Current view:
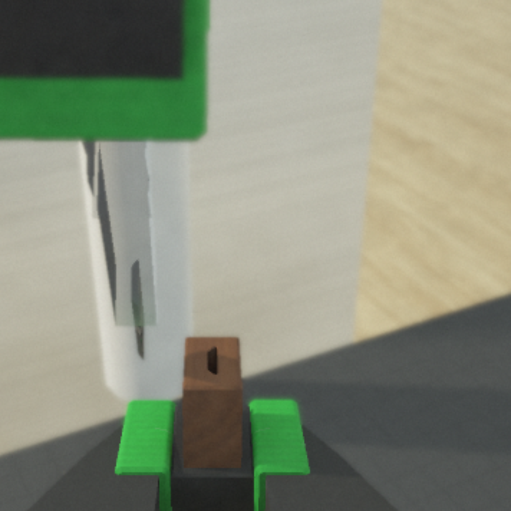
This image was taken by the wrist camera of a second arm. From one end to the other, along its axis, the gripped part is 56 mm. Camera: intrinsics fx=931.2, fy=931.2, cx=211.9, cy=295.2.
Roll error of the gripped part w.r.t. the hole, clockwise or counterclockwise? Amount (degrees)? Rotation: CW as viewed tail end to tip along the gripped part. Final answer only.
2° counterclockwise
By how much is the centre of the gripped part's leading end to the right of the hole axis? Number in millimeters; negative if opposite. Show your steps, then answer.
Tip at [141, 339], hole at [212, 359]
Gap along the axis ≈ 2.3 mm
Pushed straight in, it lands at [141, 356]
Its miss has a component of 70.6 px left
Scale that way ≈ 8.38 px/mm
Offset = 70.6 / 8.38 = 8.4 mm
Final answer: -8.4
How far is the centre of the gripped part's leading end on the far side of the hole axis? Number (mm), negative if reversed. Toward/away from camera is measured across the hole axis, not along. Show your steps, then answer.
Tip at [141, 339], hole at [212, 359]
Gap along the axis ≈ 2.3 mm
Pushed straight in, it lands at [141, 356]
Its miss has a component of 4.6 px to the far side
Scale that way ≈ 4.24 px/mm
Offset = 4.6 / 4.24 = 1.1 mm
Final answer: 1.1
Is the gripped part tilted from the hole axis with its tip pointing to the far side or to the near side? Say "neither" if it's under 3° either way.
far side
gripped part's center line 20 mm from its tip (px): [131, 247]
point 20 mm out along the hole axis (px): [212, 201]
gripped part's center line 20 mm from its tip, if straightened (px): [134, 179]
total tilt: 33°
